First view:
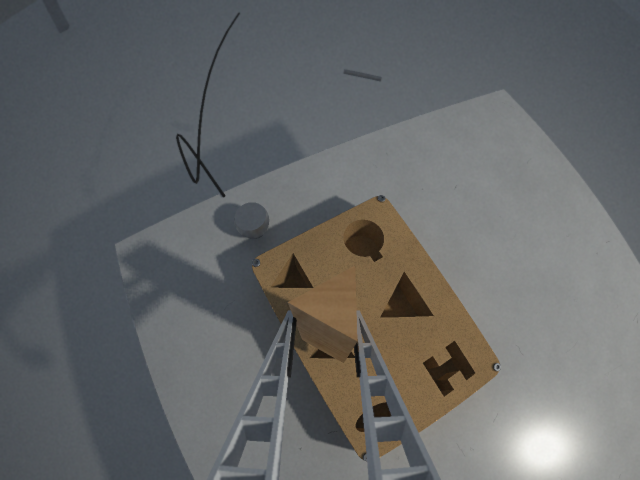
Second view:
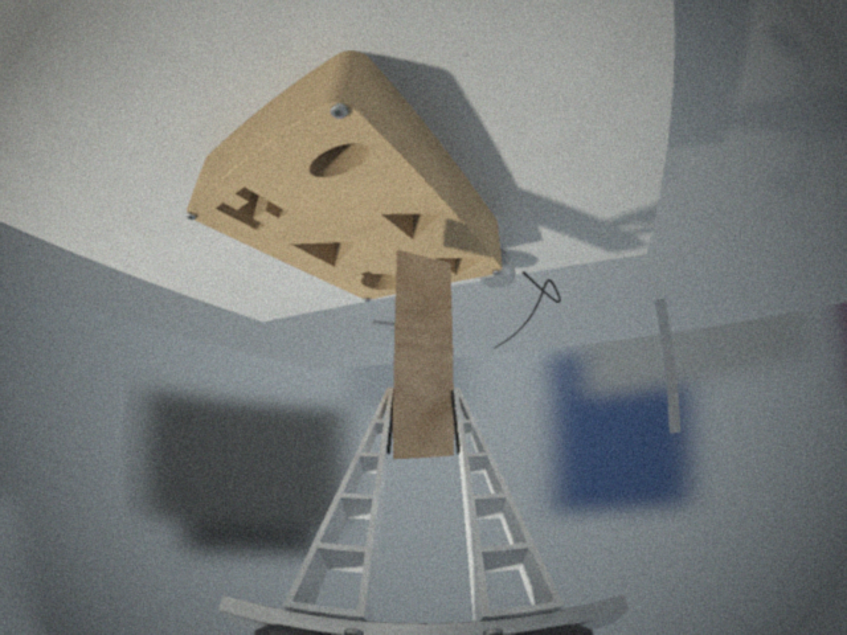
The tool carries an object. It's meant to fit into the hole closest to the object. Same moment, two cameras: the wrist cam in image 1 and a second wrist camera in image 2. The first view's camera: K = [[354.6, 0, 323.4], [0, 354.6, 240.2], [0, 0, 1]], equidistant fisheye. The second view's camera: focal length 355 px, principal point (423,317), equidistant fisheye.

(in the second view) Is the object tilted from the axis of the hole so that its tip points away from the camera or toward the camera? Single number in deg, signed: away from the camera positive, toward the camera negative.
0
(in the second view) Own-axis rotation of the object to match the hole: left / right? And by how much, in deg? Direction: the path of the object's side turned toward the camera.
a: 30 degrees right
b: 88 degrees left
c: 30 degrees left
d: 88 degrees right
c
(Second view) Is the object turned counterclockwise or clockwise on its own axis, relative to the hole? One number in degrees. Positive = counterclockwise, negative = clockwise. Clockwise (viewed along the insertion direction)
-30
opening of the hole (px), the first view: (332,345)
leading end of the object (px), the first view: (329,339)
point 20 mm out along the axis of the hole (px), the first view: (333,341)
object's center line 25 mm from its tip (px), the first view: (330,333)
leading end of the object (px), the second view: (416,263)
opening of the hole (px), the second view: (412,223)
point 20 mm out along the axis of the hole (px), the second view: (411,253)
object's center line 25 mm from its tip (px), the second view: (415,306)
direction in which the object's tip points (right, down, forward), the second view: [0.00, -0.96, 0.28]
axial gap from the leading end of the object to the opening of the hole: 25.5 mm
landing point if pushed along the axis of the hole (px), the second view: (416,223)
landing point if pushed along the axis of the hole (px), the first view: (329,344)
